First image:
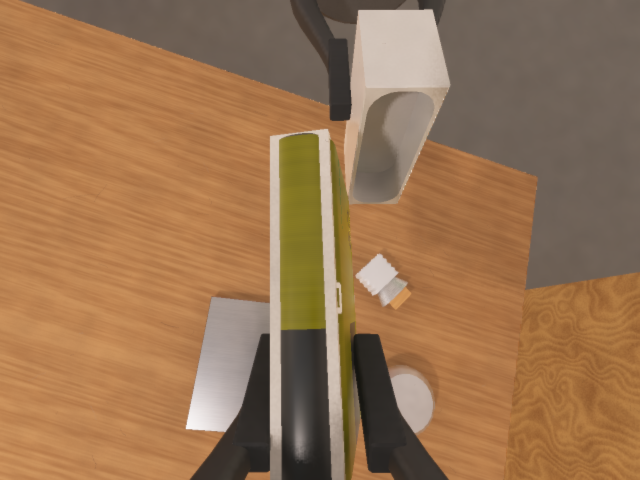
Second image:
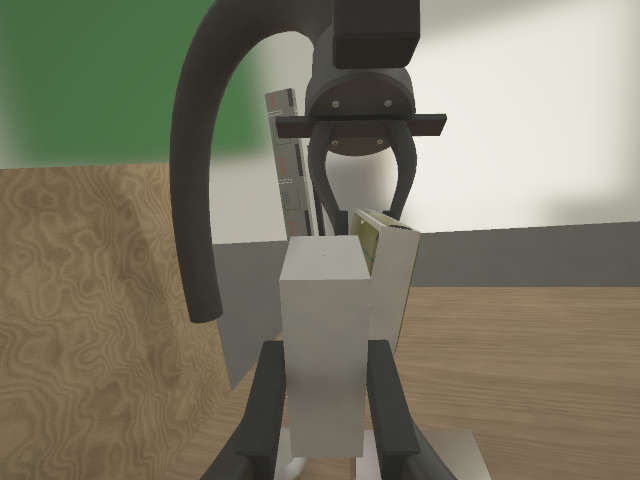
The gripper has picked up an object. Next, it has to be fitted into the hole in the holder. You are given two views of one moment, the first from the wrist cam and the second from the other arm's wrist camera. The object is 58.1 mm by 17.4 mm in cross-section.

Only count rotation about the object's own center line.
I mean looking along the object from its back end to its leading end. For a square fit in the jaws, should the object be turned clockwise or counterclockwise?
clockwise

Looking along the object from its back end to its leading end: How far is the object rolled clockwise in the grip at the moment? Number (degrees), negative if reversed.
-10
